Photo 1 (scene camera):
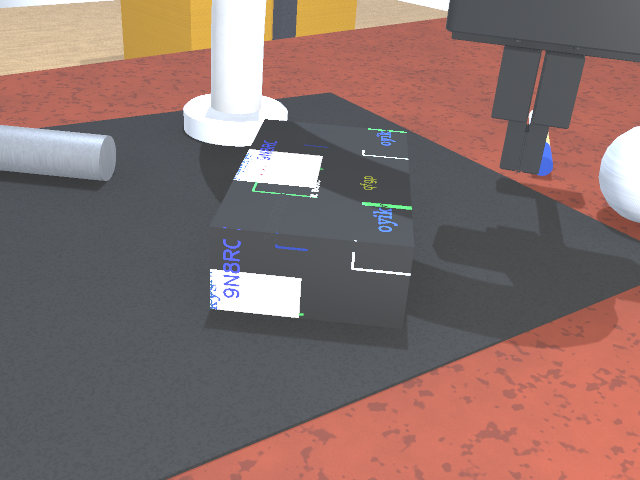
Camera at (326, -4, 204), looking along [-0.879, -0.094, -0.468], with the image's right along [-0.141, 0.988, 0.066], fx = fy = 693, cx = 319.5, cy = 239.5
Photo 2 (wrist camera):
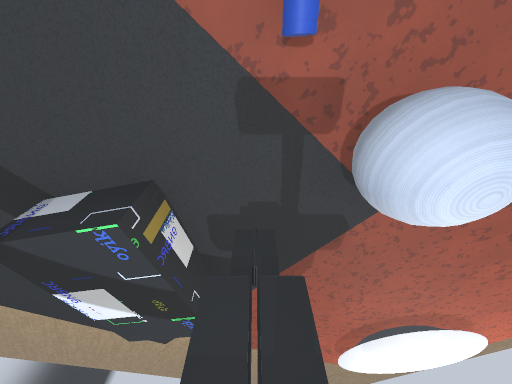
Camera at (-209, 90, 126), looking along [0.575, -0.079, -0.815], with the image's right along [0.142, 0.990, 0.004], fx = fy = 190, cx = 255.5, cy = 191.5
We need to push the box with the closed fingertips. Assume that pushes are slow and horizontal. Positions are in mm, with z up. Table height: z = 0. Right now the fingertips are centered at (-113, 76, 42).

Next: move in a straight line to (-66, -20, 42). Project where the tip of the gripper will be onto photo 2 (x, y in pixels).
(149, 286)

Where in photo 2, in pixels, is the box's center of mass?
(139, 276)

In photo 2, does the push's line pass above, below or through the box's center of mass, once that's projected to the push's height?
Through it

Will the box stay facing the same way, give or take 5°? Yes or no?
Yes

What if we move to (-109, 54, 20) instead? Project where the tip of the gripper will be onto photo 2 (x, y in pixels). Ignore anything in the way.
(226, 222)

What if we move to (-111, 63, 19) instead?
(238, 217)
